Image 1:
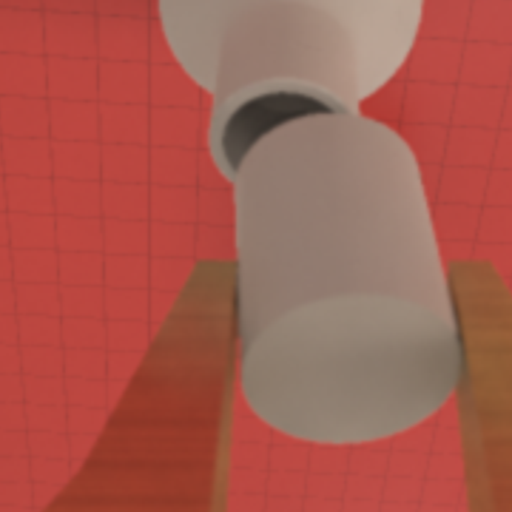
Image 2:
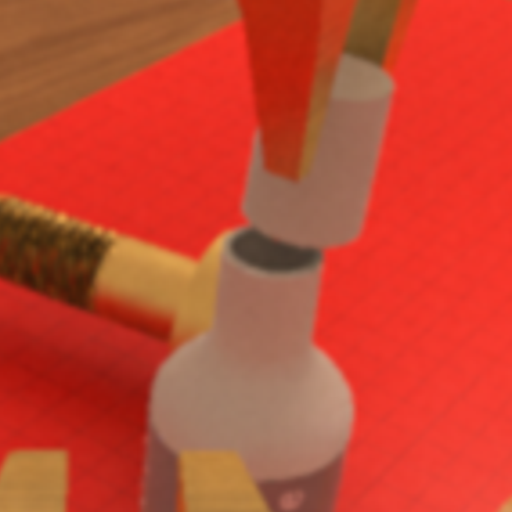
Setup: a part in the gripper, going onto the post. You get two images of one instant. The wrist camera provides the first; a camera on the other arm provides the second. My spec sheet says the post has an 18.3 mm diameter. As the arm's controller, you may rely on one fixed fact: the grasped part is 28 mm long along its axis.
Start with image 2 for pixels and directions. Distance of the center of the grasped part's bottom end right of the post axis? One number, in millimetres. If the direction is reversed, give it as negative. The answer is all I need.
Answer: 4.3
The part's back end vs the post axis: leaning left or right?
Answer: right
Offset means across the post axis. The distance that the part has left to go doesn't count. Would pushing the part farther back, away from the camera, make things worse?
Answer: Yes
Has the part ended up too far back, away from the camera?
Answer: Yes
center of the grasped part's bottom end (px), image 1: [327, 185]
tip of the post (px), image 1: [284, 143]
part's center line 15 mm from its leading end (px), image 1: [339, 276]
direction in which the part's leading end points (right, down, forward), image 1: [-0.08, -0.58, 0.81]
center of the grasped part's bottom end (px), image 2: [301, 218]
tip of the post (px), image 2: [273, 249]
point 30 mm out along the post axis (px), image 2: [292, 97]
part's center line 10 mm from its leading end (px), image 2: [312, 168]
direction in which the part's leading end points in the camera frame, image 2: [-0.12, 0.88, 0.46]
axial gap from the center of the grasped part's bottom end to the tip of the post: 4.9 mm
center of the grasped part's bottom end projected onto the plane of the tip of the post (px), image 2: [298, 242]
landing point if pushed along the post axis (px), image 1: [326, 159]
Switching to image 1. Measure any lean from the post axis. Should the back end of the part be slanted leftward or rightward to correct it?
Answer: It should be slanted leftward.
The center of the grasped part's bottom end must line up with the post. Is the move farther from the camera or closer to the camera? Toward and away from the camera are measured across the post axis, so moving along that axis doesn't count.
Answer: closer
